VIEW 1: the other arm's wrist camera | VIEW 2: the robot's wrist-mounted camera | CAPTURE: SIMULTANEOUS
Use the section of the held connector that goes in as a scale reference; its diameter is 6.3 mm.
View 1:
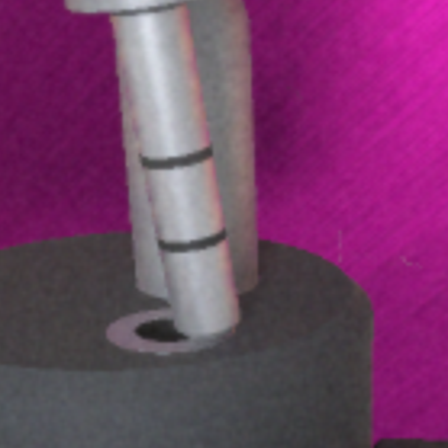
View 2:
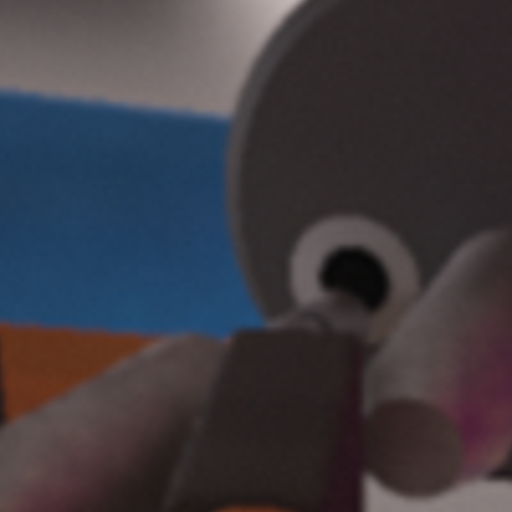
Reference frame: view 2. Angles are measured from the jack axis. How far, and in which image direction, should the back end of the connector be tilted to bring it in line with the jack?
4° to the right

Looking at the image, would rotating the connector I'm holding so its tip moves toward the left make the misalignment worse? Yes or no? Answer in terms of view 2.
No

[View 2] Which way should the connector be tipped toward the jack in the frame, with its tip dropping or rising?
rising

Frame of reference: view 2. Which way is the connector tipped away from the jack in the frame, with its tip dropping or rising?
dropping

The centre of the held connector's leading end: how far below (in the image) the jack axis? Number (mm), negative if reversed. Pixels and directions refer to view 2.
+4

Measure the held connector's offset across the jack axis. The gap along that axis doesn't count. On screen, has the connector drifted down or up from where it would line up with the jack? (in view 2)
Down
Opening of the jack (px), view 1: [171, 329]
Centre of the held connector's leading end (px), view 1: [209, 330]
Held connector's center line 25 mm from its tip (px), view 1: [158, 58]
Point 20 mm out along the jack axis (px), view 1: [155, 116]
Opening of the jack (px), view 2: [354, 280]
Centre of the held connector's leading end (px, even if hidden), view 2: [342, 320]
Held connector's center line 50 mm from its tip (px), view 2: [74, 495]
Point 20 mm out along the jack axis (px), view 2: [280, 361]
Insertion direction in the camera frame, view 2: [0.26, -0.42, 0.87]
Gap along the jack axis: 0 mm
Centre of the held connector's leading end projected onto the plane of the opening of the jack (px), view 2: [343, 319]
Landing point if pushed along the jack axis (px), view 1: [209, 334]

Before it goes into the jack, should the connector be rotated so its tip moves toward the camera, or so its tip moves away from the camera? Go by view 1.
It should be rotated so its tip moves toward the camera.

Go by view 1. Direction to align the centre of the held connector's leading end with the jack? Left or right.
Left

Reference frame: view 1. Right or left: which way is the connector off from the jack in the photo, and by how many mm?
Right, 4 mm
